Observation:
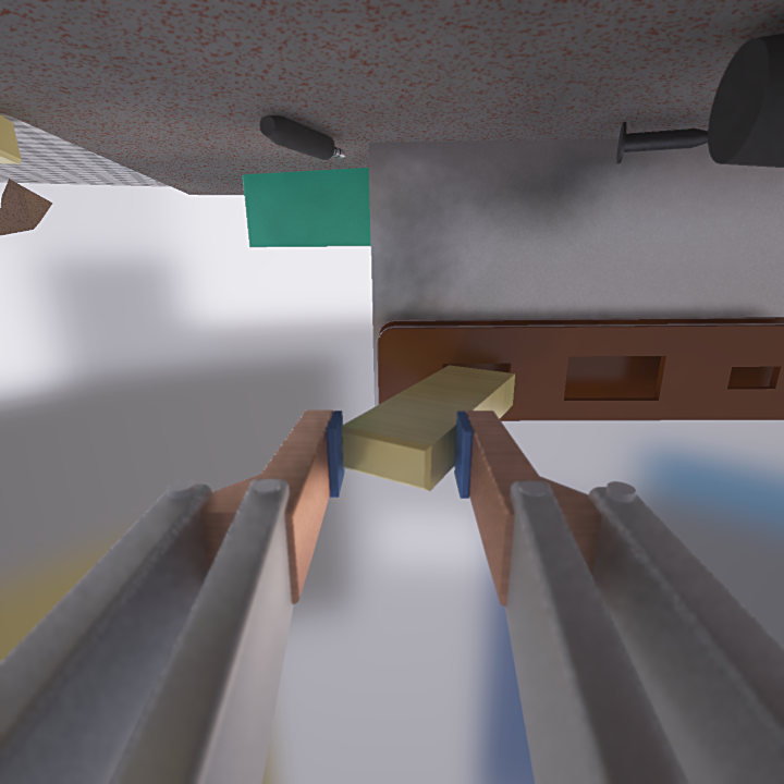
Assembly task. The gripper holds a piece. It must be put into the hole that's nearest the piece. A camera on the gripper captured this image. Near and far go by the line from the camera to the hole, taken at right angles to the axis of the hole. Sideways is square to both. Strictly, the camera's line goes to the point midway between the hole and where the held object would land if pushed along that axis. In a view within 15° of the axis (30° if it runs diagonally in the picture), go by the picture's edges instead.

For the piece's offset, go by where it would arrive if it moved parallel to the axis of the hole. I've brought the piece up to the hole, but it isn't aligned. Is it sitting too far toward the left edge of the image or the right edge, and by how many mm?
The right edge, 0.9 mm
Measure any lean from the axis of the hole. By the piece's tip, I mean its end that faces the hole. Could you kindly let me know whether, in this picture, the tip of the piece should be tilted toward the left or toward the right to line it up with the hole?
The tip should be tilted toward the left.
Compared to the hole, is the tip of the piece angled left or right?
Right.
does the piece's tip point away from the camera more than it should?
yes
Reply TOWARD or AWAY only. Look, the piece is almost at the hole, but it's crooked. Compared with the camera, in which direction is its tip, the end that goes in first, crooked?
AWAY
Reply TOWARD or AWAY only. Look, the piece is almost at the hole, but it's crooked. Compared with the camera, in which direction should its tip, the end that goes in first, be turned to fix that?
TOWARD
